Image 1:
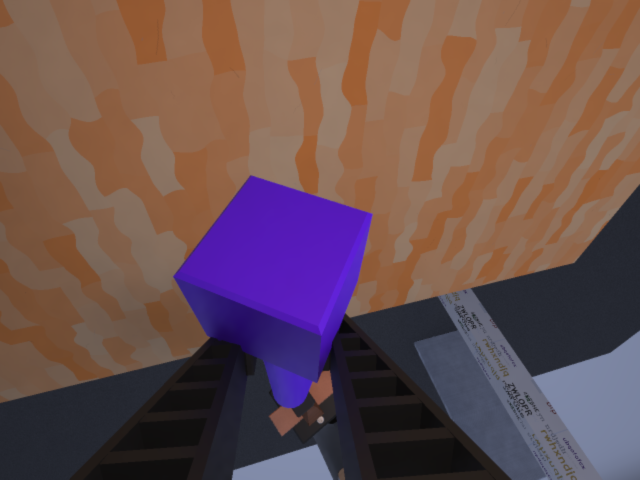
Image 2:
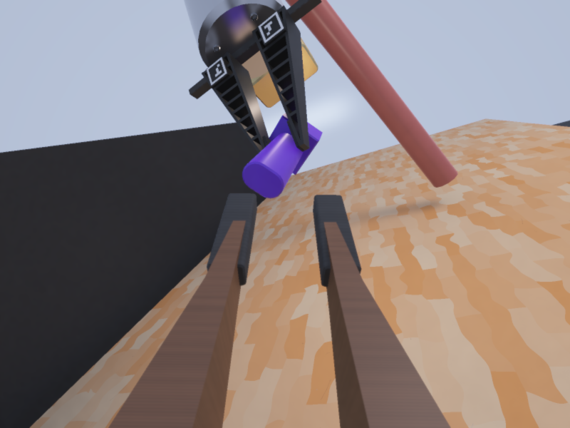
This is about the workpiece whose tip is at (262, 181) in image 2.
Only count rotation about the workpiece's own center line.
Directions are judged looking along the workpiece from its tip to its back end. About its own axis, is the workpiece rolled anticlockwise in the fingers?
yes

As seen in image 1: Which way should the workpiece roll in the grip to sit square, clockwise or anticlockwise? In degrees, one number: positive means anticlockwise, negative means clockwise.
26

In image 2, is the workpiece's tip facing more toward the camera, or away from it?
toward

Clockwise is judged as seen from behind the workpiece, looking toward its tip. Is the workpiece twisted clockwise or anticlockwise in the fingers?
clockwise

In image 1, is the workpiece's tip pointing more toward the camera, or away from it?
away

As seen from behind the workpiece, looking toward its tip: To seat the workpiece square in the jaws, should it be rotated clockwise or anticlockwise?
anticlockwise
